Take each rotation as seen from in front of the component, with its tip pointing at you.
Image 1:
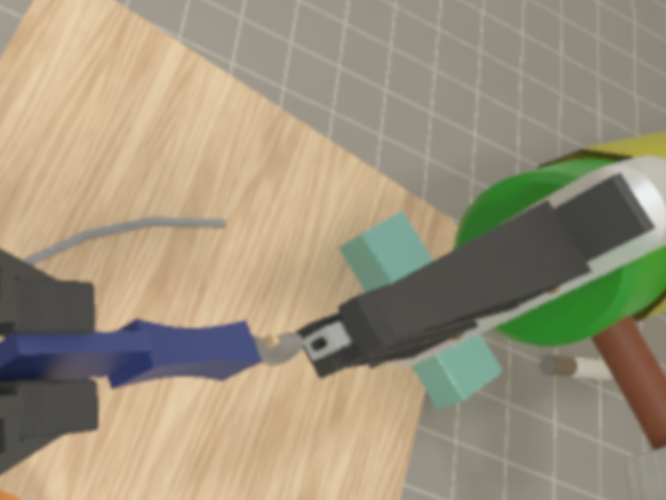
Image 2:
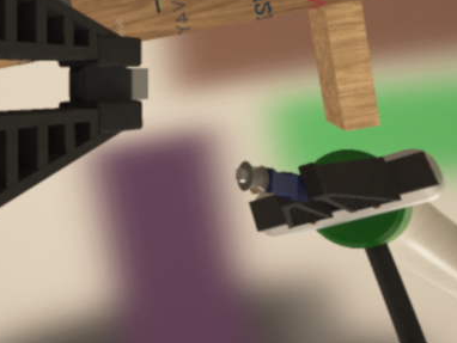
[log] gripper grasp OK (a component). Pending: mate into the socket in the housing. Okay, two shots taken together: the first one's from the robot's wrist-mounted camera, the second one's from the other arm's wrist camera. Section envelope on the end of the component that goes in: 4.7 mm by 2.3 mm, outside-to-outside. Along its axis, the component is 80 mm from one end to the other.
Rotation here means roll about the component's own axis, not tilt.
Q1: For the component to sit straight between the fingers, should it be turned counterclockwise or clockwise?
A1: counterclockwise

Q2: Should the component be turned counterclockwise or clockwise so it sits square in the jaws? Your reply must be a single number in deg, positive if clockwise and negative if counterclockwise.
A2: -22
